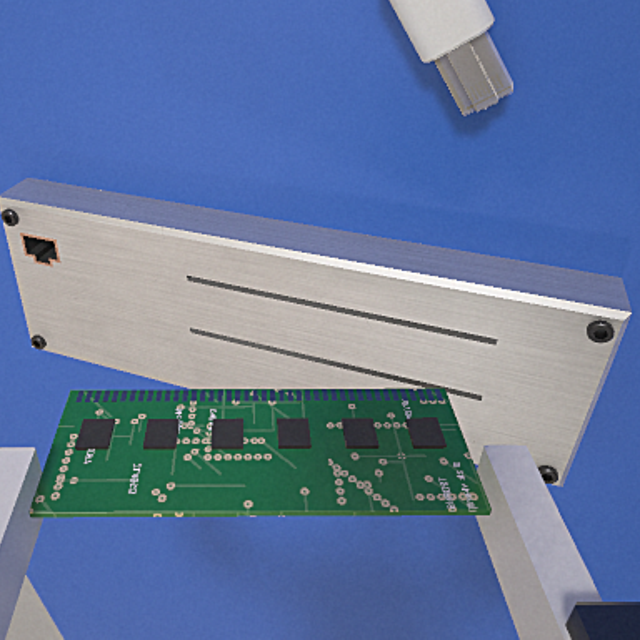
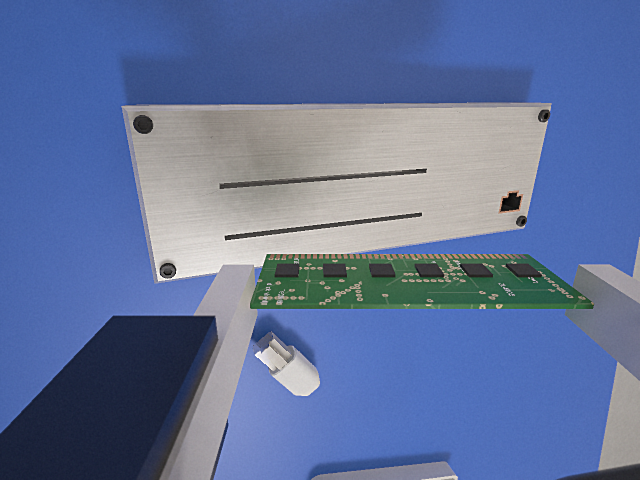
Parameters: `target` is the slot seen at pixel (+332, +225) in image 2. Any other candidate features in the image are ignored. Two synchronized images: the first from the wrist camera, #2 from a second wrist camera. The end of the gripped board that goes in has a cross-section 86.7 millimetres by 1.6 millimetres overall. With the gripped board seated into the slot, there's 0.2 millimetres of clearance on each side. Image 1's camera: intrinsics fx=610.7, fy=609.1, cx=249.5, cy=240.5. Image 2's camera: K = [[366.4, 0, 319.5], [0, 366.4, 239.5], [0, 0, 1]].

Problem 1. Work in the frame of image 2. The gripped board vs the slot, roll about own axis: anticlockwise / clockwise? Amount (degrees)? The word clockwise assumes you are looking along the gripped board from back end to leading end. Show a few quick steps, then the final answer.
Across its leading end, its midline runs from [273, 255] to [521, 255]
Matched to the slot, that would run from [273, 255] to [521, 255]
So it's rolled about 0°
So: 0°
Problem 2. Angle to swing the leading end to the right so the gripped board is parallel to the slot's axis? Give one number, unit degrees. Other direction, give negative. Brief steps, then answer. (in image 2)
Leading end at [397, 255]
30 mm back along its center line: [420, 302]
If it were straight, that would be at [457, 299]
The difference has a component of 33.8 px to the left
At about 3.3 px/mm, that's 33.8 / 3.3 = 10.2 mm
Its back end leans asin(10.2 / 30) = 20° that way, so its leading end points to the right
So: -20
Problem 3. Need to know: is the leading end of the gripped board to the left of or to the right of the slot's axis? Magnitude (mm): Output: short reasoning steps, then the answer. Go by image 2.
Leading end at [397, 255], slot at [332, 225]
Gap along the axis ≈ 36.8 mm
Pushed straight in, it lands at [351, 222]
Its miss has a component of 19.0 px to the right
Scale that way ≈ 2.22 px/mm
Offset = 19.0 / 2.22 = 8.6 mm
So: Right, 8.6 mm
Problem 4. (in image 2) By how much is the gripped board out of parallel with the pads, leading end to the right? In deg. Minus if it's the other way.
0
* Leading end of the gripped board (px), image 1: [257, 391]
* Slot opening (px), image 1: [330, 307]
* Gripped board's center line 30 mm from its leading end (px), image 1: [260, 505]
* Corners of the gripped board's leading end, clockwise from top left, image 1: [79, 389], [435, 387], [434, 392], [80, 394]
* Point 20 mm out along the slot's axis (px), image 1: [312, 353]
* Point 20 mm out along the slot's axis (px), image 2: [352, 242]
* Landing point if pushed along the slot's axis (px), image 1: [300, 302]
